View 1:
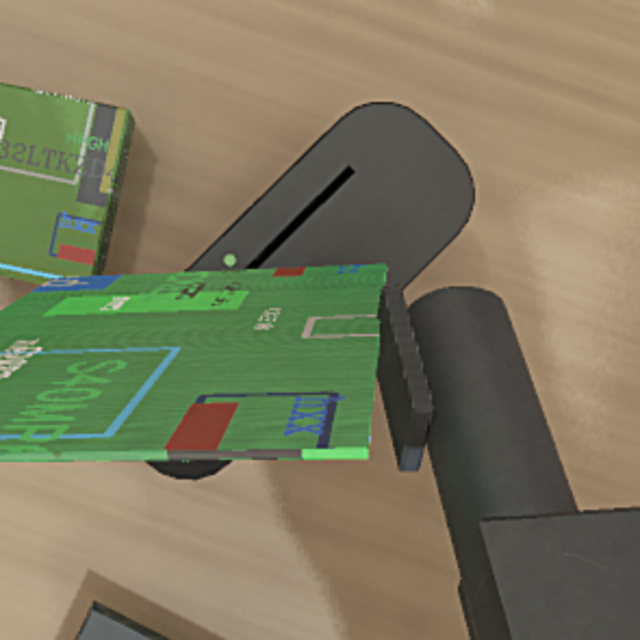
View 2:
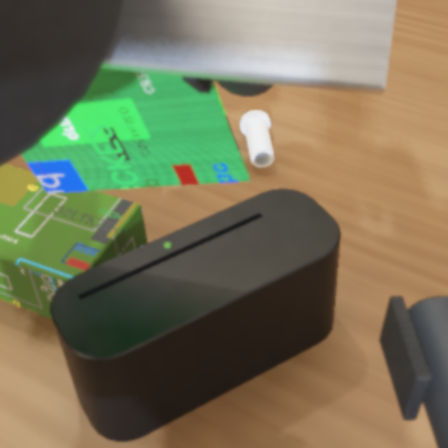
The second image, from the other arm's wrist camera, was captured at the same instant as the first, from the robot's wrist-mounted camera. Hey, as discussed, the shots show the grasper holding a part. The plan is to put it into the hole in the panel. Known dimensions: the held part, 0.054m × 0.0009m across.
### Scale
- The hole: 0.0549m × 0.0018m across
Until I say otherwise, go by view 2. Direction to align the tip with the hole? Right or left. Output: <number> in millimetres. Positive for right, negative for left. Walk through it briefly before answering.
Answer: Tip at (144, 186), hole at (174, 254)
Gap along the axis ≈ 22.7 mm
Pushed straight in, it lands at (154, 249)
Its miss has a component of 18.5 px left
Scale that way ≈ 3.77 px/mm
Offset = 18.5 / 3.77 = 4.9 mm
Answer: +4.9

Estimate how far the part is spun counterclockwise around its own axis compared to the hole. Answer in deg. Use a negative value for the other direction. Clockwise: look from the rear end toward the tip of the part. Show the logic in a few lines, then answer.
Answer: Across its tip, its midline runs from (53, 191) to (244, 180)
Matched to the hole, that would run from (56, 244) to (229, 130)
So it's rolled about 41° clockwise
Answer: -41

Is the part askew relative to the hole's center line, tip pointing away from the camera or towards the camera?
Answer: away

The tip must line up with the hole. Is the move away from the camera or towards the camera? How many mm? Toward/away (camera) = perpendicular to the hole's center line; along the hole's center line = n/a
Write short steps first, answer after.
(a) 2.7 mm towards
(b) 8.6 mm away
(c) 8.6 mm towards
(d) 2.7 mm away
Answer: Tip at (144, 186), hole at (174, 254)
Gap along the axis ≈ 22.7 mm
Pushed straight in, it lands at (154, 249)
Its miss has a component of 7.2 px away from the camera
Scale that way ≈ 2.7 px/mm
Offset = 7.2 / 2.7 = 2.7 mm
Answer: a

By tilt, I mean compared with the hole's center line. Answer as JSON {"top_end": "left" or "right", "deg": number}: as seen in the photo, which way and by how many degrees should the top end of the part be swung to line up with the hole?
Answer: {"top_end": "right", "deg": 14}

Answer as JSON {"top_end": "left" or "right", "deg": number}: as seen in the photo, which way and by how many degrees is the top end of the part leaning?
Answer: {"top_end": "left", "deg": 14}
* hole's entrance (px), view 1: (244, 274)
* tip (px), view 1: (215, 273)
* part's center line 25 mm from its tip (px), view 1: (185, 306)
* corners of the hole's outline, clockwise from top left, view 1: (133, 377), (346, 167), (353, 174), (140, 384)
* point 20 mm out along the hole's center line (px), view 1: (249, 276)
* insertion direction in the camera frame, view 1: [0.01, 0.09, 1.00]
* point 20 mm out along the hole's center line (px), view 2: (166, 198)
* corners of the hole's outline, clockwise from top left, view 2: (79, 294), (258, 213), (261, 217), (82, 298)
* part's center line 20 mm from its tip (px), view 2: (114, 131)
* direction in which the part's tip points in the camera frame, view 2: [0.29, 0.61, 0.74]
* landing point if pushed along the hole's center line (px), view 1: (213, 271)

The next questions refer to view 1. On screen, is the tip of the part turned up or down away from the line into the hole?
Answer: up

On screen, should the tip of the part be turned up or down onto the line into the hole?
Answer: down

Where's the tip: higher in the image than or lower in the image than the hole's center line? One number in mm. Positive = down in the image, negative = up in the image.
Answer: -0.5

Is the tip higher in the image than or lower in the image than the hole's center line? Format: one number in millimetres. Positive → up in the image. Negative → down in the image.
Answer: +0.5
